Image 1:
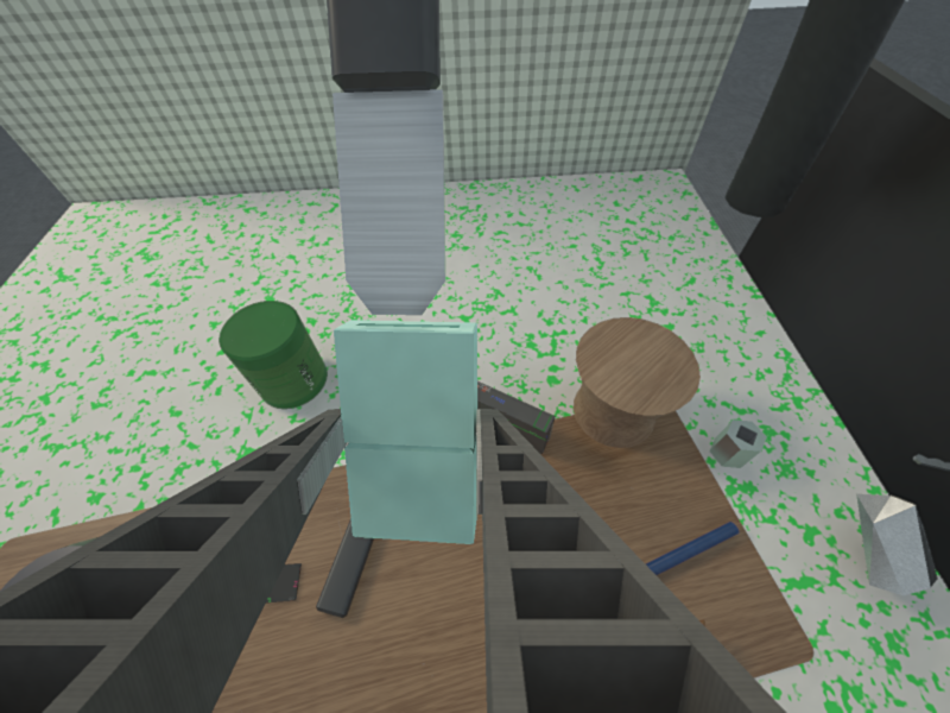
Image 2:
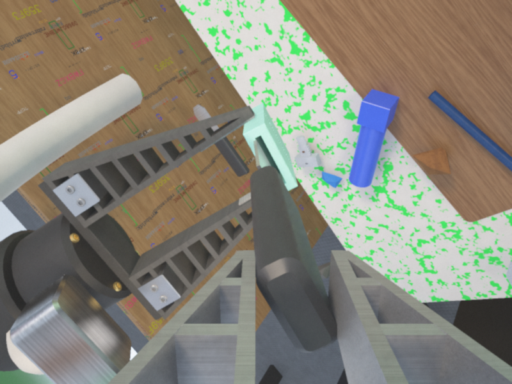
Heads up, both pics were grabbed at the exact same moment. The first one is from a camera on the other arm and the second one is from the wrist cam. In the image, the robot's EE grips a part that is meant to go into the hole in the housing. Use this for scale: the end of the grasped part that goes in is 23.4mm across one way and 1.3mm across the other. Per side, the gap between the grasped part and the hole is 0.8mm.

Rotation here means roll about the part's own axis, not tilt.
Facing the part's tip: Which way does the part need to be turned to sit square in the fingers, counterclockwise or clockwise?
Counterclockwise

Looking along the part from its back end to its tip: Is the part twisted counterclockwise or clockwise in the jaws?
Counterclockwise

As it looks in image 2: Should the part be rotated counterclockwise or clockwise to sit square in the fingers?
Clockwise
